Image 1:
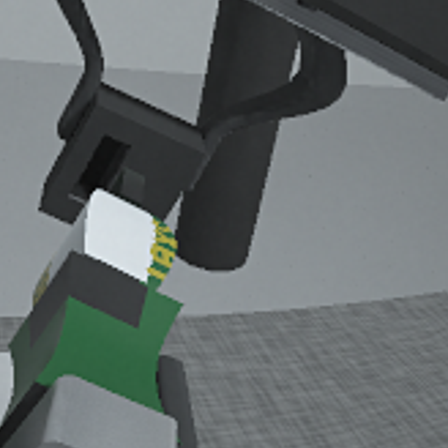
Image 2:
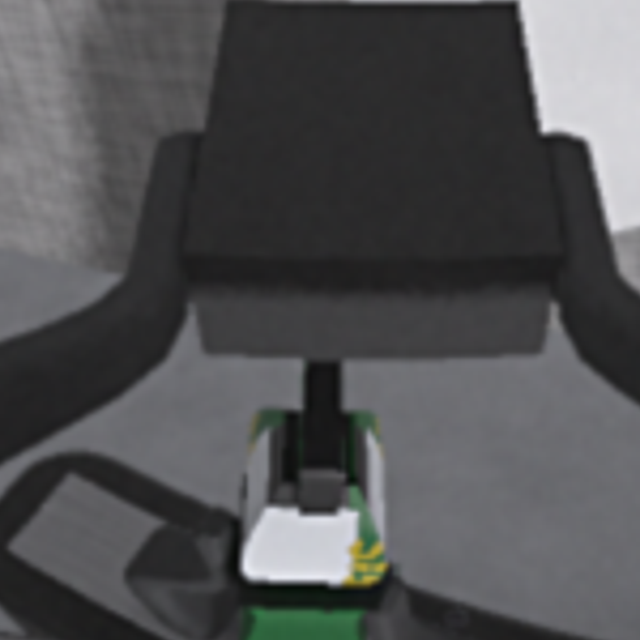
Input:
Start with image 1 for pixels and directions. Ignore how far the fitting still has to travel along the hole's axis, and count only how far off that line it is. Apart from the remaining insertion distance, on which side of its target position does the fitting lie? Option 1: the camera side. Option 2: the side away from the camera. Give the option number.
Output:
1
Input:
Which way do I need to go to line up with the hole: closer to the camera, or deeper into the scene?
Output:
Deeper into the scene.
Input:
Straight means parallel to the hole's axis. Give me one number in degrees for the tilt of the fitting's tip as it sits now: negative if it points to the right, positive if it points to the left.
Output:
-4.2°
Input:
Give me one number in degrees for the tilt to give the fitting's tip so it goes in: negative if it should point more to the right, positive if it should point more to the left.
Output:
+4.2°
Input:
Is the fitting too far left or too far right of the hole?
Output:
right
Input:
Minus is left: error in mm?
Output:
3.9 mm
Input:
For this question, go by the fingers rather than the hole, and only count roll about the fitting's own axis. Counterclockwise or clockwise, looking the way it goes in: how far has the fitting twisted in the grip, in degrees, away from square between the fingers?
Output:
clockwise, 26.9 degrees
